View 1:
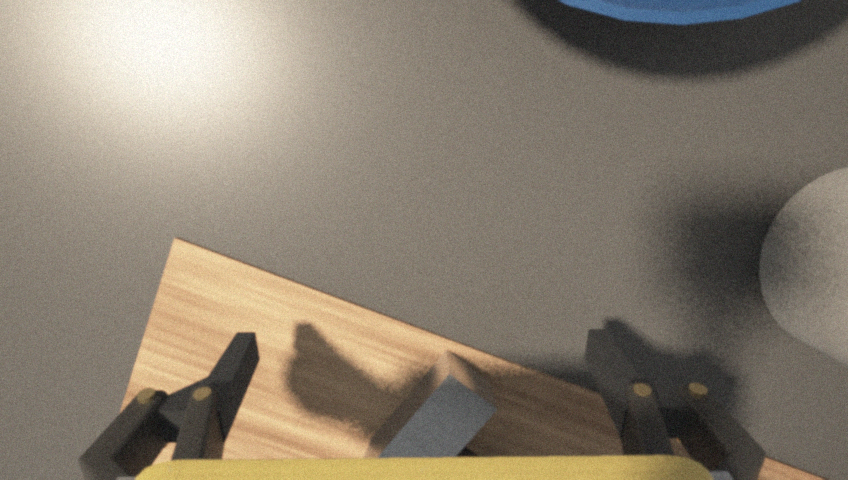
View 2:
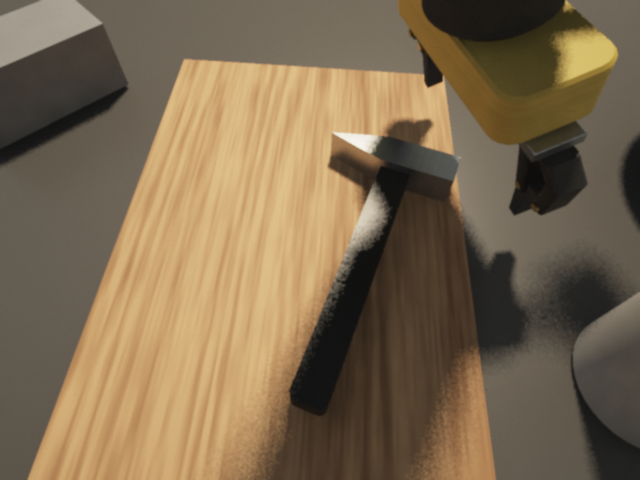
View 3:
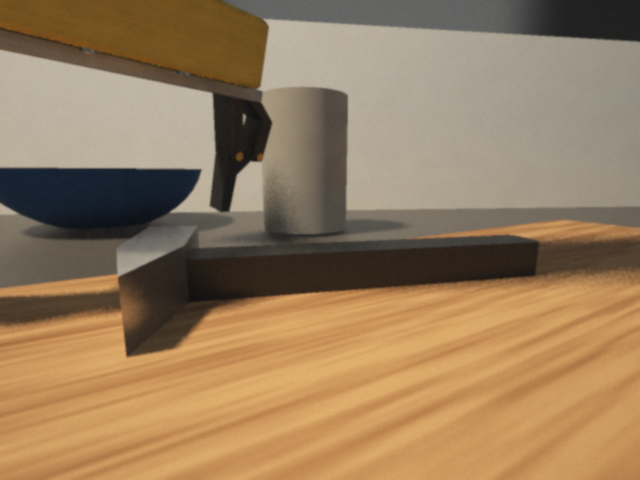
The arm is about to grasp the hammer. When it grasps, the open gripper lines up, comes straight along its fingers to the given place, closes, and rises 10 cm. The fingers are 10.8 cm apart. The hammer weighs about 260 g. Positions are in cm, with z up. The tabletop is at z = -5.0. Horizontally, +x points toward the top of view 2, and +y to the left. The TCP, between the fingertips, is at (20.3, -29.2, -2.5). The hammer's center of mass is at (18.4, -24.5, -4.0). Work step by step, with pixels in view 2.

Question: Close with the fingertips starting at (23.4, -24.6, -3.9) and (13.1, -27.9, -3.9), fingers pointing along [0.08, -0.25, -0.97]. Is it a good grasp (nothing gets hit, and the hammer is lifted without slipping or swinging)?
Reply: Open fingertips: (393, 119) and (466, 245)
Their height above the table: 1.1 cm
Way in: clear.
The fingers overlap it by 1.2 cm from their tips.
Width at the pads: 3.8 cm
Once gripped, the pads press on it head-on.
Weight: about 260 g
Center of mass: (398, 175)
The pads can hold that.
Answer: Yes.
